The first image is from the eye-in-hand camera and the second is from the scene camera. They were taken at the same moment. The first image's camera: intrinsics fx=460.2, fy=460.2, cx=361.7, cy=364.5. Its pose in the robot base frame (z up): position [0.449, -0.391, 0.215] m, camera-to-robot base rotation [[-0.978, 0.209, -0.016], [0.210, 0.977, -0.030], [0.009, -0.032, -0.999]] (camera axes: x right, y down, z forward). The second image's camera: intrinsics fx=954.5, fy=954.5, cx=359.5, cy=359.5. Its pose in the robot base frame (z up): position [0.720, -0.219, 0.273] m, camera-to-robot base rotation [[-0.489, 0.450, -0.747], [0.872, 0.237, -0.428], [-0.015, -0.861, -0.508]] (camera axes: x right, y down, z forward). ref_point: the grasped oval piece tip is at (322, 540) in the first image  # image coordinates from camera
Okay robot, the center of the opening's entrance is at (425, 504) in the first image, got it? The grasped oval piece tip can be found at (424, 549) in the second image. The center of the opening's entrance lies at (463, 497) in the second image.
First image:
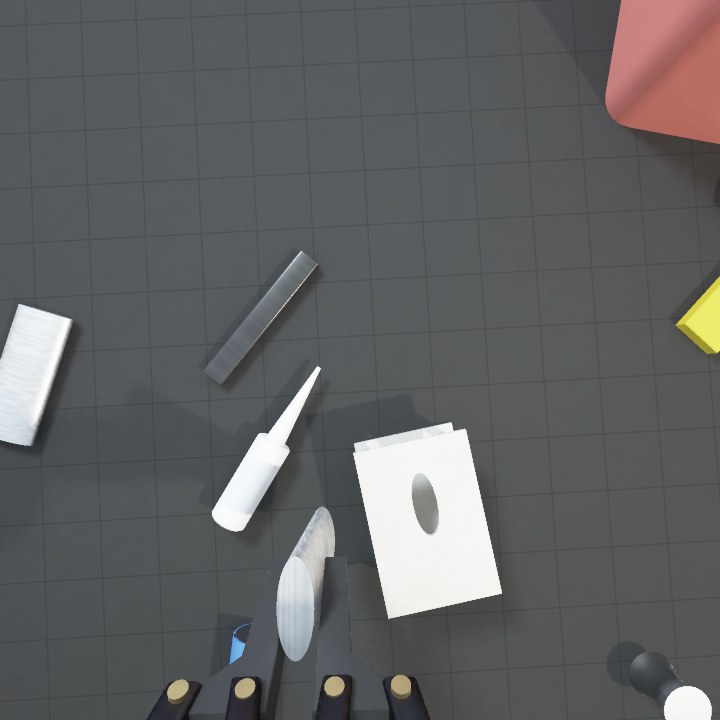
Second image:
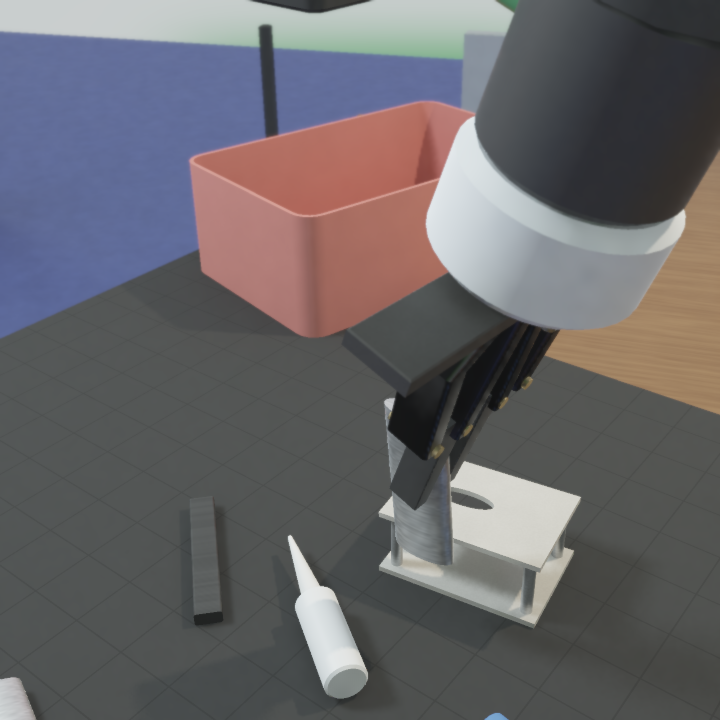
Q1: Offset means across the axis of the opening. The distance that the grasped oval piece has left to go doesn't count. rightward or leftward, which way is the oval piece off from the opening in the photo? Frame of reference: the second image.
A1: leftward

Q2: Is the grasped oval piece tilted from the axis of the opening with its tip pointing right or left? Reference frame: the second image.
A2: right

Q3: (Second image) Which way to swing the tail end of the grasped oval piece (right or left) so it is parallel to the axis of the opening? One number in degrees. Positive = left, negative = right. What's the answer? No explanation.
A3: -4

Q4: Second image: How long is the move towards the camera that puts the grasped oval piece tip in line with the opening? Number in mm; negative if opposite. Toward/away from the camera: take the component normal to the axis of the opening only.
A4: -41

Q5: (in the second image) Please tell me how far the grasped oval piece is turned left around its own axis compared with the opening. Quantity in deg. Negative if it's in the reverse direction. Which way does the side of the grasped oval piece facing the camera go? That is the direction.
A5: 11

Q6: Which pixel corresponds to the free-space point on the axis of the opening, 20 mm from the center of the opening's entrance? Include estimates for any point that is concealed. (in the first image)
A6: (433, 519)

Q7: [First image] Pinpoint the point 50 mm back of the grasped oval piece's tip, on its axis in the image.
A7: (302, 591)

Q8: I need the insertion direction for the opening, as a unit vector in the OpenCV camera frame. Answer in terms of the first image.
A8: [-0.01, 0.03, 1.00]

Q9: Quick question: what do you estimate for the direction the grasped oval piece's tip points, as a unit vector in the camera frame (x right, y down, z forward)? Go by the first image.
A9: [0.03, 0.09, 1.00]

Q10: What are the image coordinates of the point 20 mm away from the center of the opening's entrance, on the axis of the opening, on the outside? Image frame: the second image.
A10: (465, 458)

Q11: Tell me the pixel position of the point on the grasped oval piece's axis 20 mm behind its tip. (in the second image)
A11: (421, 507)

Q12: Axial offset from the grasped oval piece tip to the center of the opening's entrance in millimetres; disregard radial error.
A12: 7 mm

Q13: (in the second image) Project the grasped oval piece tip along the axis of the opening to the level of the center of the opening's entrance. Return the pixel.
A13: (424, 564)

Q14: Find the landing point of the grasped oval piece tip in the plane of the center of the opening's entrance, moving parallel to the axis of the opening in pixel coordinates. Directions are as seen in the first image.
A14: (323, 534)

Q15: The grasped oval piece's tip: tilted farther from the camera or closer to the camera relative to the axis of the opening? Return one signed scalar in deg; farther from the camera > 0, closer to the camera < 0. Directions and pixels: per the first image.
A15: 4

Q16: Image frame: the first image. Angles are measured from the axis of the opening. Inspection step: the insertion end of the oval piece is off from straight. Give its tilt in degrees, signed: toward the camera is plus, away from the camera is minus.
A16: -4°
